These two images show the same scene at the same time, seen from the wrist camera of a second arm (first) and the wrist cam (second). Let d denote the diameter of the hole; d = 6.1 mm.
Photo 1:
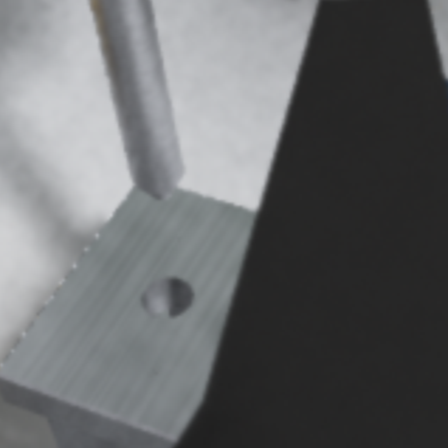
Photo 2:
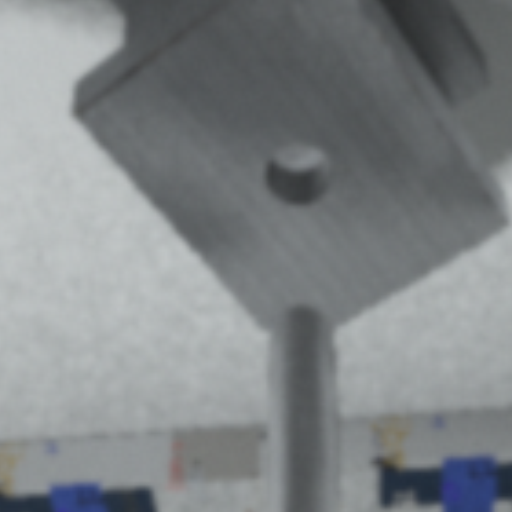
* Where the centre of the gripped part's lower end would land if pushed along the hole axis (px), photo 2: (298, 195)
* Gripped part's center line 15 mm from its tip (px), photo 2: (303, 429)
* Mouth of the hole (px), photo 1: (167, 297)
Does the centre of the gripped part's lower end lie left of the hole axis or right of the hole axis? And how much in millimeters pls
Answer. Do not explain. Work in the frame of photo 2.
0 mm
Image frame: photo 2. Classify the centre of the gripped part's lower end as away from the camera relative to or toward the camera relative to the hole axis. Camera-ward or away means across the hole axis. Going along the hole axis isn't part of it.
Away
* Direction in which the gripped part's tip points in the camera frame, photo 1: [0.03, 0.71, 0.70]
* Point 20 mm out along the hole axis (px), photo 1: (140, 181)
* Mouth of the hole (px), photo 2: (299, 175)
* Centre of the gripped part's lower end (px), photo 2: (300, 310)
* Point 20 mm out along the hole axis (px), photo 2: (301, 315)
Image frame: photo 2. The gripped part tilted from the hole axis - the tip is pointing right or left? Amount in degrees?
0°
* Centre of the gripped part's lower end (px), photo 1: (162, 194)
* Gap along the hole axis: 17 mm
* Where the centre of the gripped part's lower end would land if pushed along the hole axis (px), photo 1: (183, 290)
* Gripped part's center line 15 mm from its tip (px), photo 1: (140, 94)
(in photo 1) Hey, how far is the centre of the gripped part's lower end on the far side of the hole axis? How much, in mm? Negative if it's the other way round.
0
